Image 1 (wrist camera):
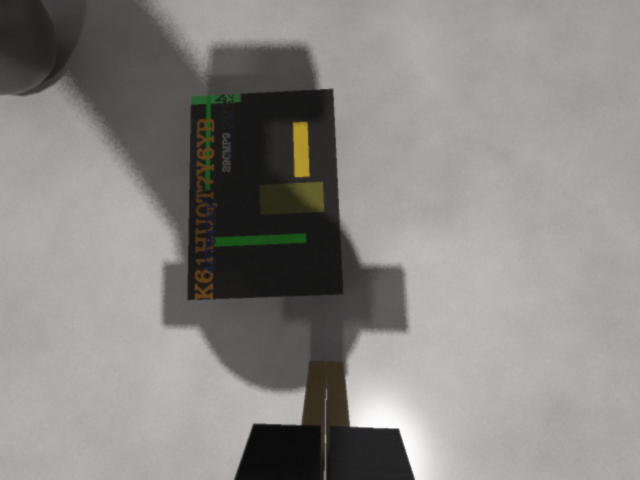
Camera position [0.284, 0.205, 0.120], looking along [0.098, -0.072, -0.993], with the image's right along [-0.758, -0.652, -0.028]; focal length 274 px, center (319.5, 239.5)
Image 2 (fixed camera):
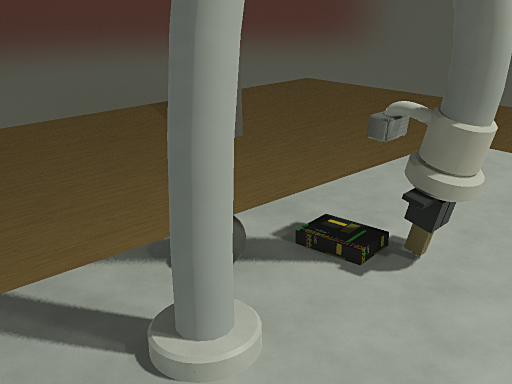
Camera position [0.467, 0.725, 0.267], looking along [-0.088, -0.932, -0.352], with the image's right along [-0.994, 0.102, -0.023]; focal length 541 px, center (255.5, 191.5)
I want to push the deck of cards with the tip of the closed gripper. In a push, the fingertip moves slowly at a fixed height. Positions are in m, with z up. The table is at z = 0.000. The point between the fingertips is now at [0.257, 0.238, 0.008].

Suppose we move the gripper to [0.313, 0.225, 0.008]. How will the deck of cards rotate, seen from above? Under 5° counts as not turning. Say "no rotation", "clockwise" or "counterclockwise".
clockwise

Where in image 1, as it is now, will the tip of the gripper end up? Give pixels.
[242, 264]

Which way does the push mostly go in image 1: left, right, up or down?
up

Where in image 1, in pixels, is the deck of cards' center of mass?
[267, 196]

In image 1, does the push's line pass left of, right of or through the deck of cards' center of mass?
Left of it
